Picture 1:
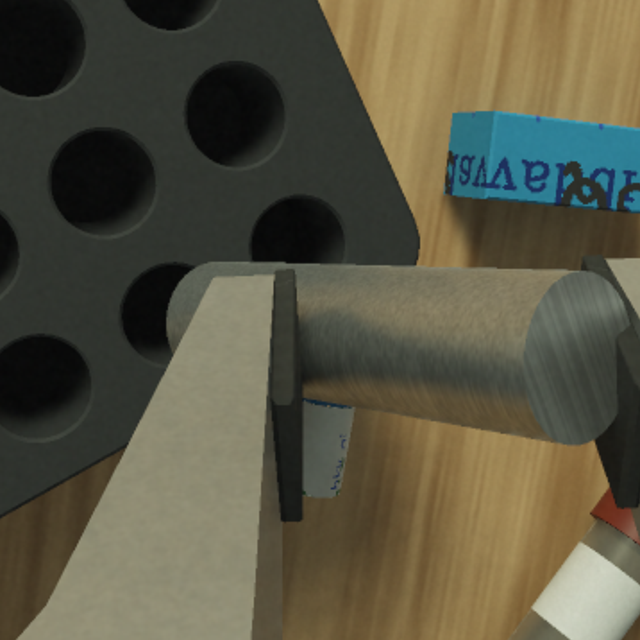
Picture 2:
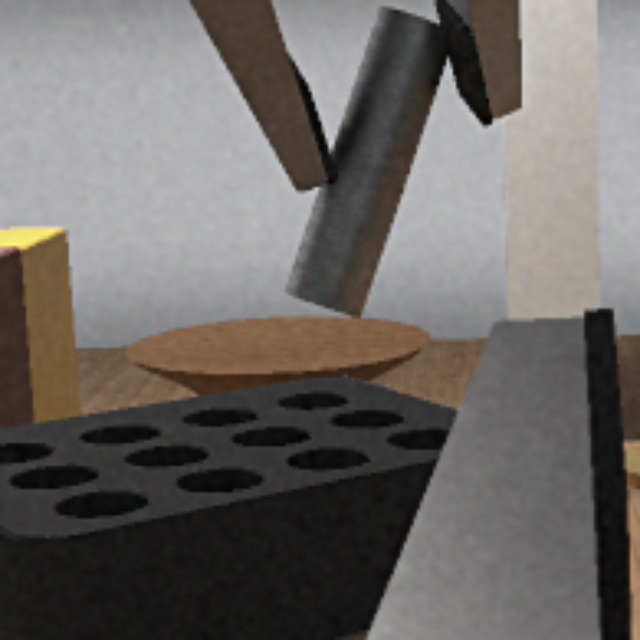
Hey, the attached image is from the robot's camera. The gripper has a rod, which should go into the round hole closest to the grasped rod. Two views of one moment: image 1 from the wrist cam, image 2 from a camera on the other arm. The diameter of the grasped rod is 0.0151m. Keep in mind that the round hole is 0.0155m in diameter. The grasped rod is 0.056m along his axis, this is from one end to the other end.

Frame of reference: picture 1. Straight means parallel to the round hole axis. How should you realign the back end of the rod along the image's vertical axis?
Tilt it down
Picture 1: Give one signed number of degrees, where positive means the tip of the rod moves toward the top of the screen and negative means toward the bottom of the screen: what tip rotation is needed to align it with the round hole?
4.2
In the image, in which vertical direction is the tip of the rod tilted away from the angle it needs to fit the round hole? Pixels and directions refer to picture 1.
Down
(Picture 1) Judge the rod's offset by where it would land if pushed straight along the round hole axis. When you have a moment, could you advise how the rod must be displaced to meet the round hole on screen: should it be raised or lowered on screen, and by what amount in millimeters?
Lowered, 3.9 mm
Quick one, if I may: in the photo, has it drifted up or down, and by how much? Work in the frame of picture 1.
Up, 3.9 mm
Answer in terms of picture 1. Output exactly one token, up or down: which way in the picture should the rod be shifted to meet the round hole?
down
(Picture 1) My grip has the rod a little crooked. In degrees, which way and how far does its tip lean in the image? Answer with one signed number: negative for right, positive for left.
21.1°
